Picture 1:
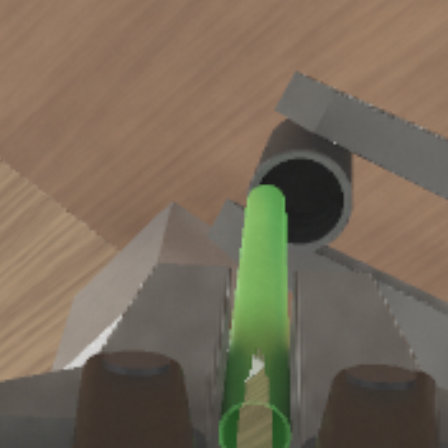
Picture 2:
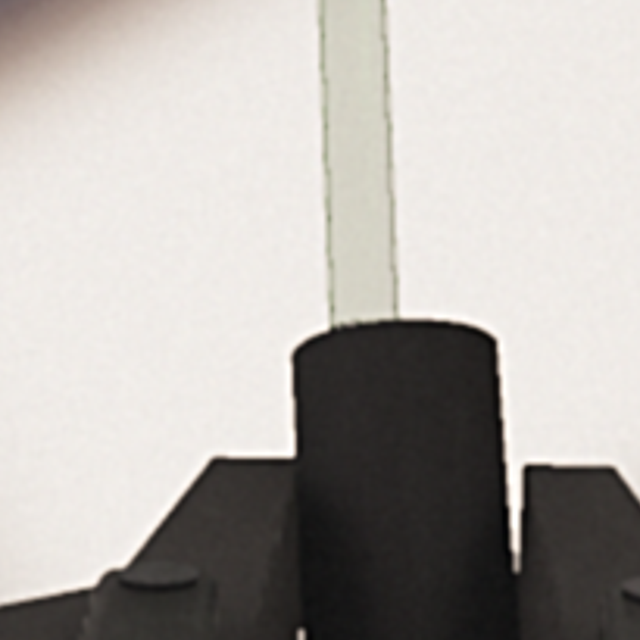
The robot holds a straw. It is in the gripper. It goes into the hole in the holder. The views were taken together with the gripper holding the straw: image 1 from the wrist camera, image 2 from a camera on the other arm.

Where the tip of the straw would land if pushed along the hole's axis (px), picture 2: x=366, y=362
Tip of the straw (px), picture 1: x=266, y=203
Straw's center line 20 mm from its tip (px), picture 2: x=355, y=94
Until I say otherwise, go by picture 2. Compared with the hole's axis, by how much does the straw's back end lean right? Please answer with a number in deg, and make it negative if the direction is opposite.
1
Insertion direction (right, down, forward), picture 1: [0.18, -0.20, 0.96]
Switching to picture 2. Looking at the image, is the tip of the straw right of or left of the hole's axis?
Left
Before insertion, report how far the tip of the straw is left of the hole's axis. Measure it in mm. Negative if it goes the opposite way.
2.3
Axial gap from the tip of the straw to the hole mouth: 2.9 mm
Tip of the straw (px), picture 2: x=364, y=328
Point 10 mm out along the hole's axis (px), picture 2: x=386, y=225
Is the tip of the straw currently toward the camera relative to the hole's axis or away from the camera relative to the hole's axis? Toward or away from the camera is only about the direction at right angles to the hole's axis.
Away
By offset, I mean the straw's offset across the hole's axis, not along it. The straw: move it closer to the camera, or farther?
Closer
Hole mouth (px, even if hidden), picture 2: x=393, y=346
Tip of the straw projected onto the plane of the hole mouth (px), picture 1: x=267, y=200
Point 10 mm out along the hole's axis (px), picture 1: x=297, y=211
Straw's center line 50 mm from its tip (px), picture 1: x=262, y=267
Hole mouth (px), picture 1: x=299, y=201
